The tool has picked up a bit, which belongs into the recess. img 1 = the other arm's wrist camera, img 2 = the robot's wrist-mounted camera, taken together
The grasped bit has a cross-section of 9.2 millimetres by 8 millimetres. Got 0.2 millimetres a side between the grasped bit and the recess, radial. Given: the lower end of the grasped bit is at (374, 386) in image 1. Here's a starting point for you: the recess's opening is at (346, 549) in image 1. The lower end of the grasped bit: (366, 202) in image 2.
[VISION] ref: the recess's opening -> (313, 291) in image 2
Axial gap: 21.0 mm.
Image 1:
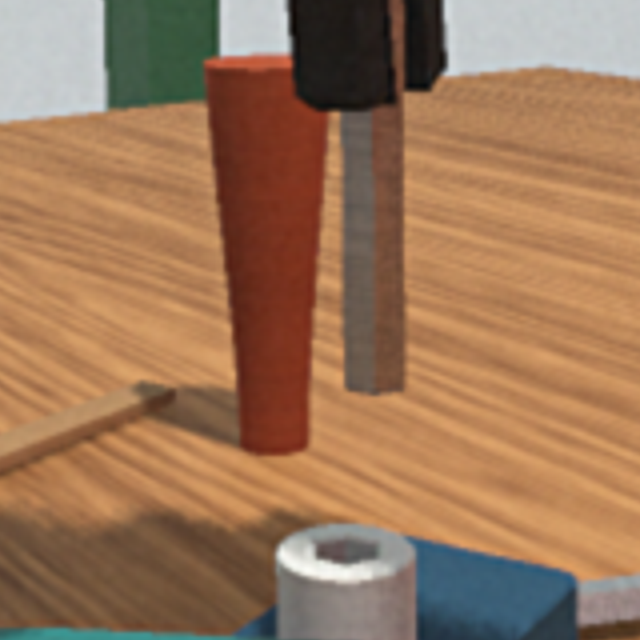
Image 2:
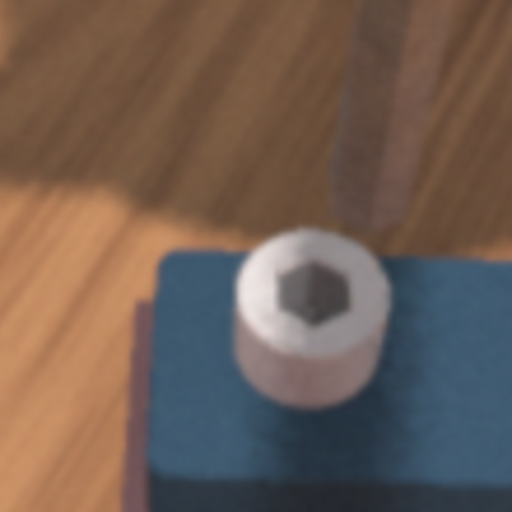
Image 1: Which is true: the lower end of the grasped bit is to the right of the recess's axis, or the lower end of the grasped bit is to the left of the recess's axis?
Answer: Right

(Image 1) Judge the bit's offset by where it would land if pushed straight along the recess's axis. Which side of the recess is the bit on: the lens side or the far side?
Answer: the far side

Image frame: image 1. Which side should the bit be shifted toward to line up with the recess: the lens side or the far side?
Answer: the lens side

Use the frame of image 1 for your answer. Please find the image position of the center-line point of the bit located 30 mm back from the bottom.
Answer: (372, 158)

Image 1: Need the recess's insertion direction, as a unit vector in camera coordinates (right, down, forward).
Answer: [0.02, 0.99, 0.10]

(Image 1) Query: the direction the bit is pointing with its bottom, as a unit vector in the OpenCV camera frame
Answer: [0.02, 1.00, 0.09]

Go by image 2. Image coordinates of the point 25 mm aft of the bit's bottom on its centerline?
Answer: (396, 42)

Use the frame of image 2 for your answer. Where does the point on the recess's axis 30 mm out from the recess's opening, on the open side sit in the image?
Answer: (335, 131)

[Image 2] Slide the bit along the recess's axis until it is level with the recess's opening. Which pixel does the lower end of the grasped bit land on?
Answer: (348, 308)

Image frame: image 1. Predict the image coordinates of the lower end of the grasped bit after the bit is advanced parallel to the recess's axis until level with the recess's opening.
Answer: (376, 542)

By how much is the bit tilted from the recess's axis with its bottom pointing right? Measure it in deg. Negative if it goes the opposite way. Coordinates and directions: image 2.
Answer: -1
